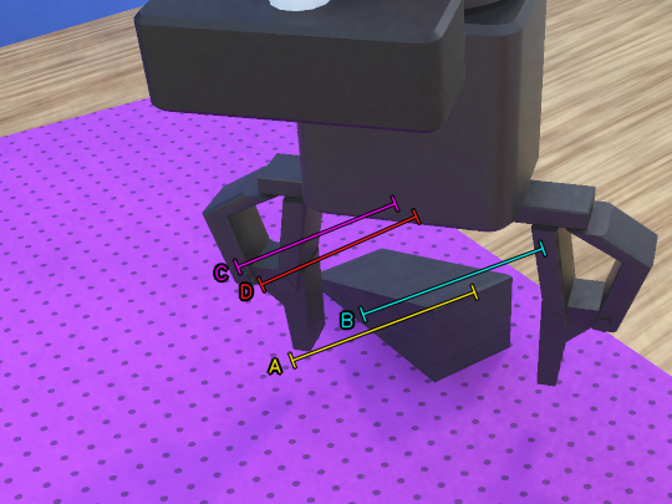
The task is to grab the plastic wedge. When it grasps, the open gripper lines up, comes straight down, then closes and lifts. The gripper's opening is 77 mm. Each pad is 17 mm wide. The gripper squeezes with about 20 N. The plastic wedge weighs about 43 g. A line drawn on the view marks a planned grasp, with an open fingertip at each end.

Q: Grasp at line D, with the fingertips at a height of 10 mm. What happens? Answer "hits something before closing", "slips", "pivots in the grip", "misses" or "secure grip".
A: misses
